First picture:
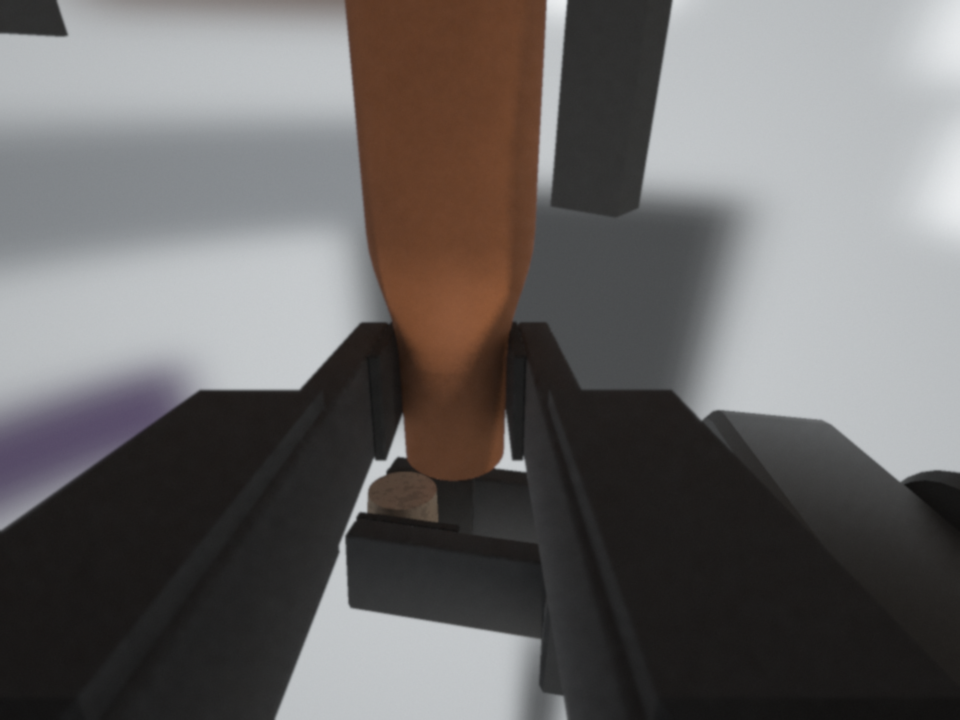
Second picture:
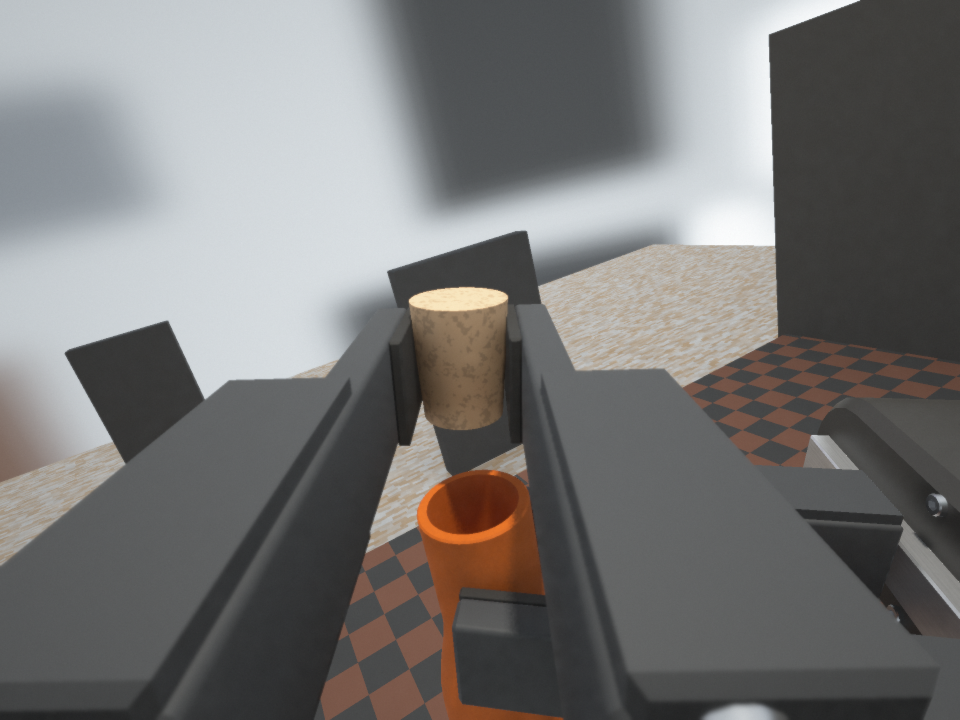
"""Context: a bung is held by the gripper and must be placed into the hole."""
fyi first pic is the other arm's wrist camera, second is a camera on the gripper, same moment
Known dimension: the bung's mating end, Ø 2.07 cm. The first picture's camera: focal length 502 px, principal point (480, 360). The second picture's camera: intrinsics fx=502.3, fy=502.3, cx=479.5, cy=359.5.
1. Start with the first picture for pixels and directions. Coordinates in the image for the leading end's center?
(402, 489)
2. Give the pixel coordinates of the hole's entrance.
(455, 449)
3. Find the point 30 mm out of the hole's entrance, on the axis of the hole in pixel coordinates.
(456, 535)
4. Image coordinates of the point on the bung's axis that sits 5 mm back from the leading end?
(402, 504)
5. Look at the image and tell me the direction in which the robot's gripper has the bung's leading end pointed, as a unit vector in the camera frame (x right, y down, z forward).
[0.04, -0.95, -0.31]
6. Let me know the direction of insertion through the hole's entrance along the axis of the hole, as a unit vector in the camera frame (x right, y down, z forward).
[0.01, -0.90, -0.43]
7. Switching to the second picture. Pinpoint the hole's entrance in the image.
(472, 501)
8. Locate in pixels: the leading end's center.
(463, 411)
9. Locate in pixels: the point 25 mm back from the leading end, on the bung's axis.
(459, 311)
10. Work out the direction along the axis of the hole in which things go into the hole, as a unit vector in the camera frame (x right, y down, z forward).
[0.17, 0.92, 0.36]
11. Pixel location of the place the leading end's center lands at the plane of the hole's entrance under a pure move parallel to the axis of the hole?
(474, 464)
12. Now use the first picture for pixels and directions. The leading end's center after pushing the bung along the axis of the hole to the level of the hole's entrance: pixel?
(398, 444)
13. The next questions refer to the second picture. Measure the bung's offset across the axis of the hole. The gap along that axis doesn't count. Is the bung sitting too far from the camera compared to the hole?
Yes
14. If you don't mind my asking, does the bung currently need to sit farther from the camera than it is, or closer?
closer
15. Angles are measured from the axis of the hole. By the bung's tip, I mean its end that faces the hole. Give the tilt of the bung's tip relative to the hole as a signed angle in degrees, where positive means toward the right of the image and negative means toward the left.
-8°
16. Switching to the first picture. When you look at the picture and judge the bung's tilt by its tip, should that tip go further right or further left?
The tip should go further left.
